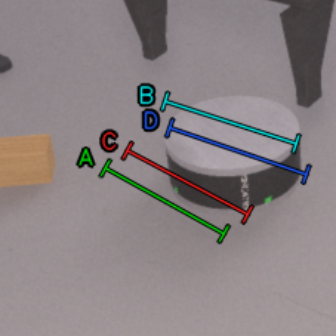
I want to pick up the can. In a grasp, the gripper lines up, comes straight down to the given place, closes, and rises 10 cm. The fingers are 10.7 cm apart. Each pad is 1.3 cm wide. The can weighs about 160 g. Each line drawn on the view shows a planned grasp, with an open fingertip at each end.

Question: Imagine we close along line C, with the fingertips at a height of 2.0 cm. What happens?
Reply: It slips out as the fingers close.
